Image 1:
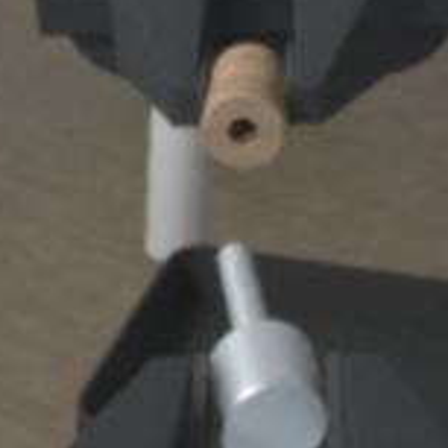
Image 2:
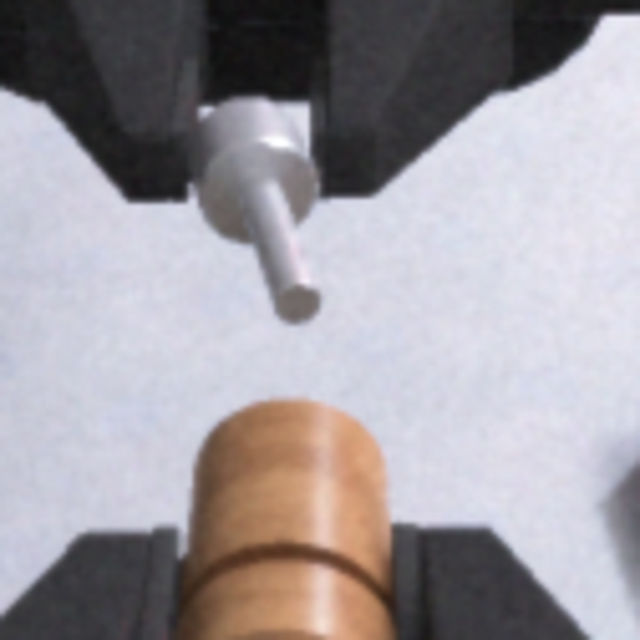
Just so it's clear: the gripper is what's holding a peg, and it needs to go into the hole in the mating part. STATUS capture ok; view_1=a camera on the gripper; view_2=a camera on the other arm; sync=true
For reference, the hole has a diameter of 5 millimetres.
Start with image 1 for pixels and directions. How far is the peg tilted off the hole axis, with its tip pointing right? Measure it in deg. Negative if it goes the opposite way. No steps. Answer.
-12
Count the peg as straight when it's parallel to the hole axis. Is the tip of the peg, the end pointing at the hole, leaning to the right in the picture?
No
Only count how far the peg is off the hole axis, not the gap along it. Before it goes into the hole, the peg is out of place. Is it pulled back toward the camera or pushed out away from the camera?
Pushed out
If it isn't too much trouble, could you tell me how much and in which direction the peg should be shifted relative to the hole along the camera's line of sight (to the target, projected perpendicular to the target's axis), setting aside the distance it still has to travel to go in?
5 mm toward the camera
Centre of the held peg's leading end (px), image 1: (234, 256)
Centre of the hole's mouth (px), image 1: (243, 132)
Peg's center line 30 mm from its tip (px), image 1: (272, 413)
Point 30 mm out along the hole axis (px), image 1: (232, 230)
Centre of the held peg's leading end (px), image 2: (298, 304)
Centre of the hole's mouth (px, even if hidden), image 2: (290, 474)
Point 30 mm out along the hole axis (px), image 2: (297, 252)
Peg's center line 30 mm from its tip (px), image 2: (246, 157)
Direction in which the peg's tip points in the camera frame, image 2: [0.19, 0.33, -0.93]
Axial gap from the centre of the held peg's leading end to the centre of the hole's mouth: 29 mm
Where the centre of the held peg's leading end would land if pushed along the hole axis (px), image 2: (292, 527)
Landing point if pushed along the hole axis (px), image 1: (244, 158)
